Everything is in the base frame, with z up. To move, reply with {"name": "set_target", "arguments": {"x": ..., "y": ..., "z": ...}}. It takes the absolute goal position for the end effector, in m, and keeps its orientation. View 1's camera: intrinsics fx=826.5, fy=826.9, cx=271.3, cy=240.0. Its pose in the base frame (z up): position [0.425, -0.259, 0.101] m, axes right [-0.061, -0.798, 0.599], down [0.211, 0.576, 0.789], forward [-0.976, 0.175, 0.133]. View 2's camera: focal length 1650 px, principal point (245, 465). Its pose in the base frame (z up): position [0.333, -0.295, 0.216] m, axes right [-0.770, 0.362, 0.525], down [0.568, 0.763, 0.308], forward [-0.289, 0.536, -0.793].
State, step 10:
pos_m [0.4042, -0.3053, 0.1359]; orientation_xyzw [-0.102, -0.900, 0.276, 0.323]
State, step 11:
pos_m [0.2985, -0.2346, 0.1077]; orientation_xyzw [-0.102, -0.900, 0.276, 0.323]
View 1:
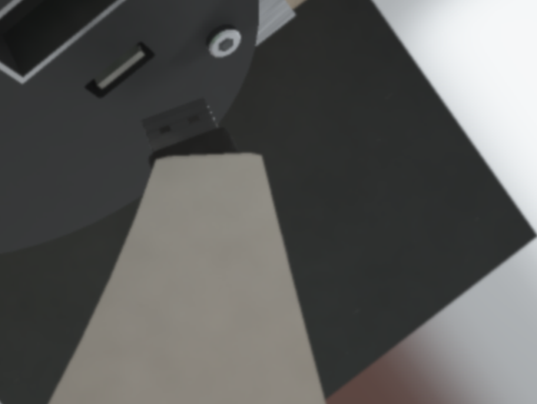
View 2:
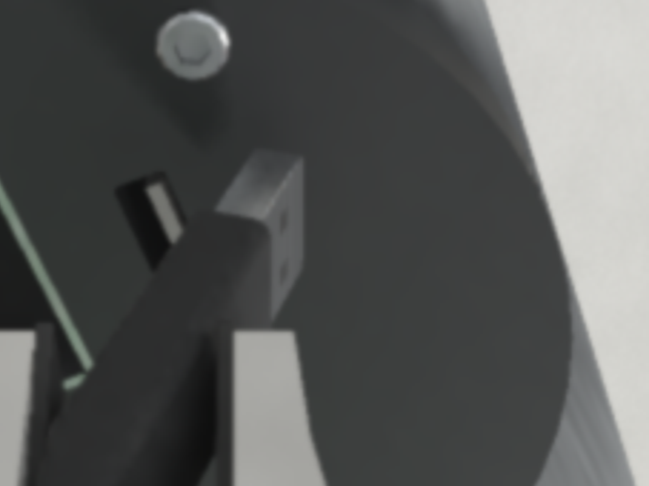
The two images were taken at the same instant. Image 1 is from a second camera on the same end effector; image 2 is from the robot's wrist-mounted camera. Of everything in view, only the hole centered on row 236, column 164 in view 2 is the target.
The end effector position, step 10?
[0.4042, -0.3053, 0.1359]
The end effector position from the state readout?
[0.2985, -0.2346, 0.1077]
